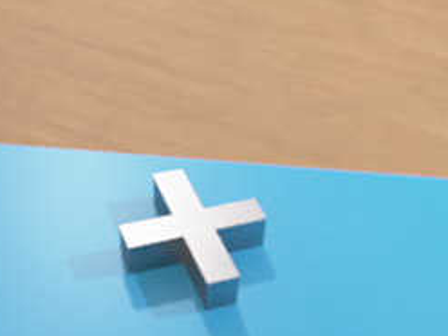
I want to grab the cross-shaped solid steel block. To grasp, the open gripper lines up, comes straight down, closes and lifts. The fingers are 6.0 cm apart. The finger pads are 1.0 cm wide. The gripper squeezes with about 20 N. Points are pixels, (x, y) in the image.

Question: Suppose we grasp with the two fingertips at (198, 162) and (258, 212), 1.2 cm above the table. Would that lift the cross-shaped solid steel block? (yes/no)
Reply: no
